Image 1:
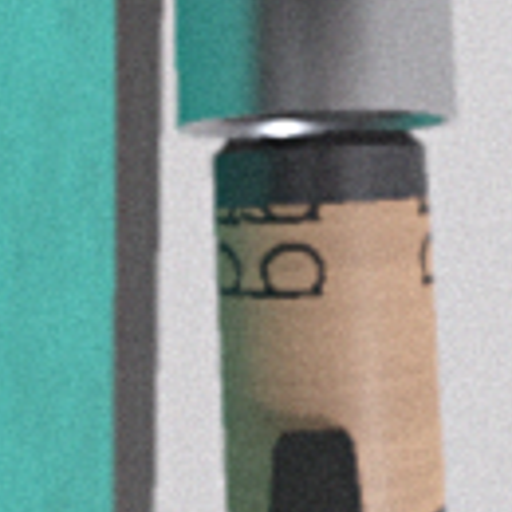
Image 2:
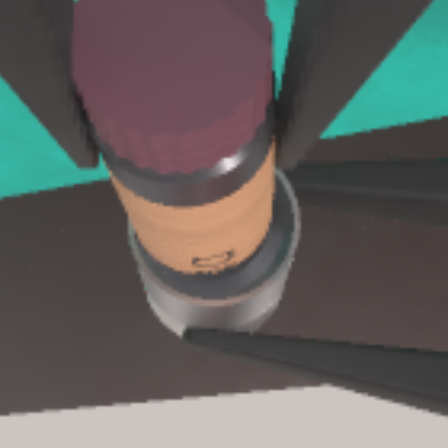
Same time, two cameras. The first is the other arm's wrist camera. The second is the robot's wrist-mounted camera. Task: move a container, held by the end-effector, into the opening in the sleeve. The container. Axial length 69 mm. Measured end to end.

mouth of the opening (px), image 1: (318,126)
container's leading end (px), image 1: (318,135)
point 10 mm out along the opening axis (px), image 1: (321,206)
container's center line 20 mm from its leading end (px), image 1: (325,293)
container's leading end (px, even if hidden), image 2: (204,219)
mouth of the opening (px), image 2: (213,221)
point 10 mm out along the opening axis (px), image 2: (213,204)
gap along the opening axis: 0.9 mm
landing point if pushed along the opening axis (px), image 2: (204,220)
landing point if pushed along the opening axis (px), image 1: (318,128)
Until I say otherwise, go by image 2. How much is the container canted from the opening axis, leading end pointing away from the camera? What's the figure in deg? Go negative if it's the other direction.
0
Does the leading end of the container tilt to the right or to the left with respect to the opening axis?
right
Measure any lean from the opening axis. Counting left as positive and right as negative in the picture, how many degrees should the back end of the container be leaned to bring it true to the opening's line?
-3°
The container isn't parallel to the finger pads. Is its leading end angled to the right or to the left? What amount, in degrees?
5° right
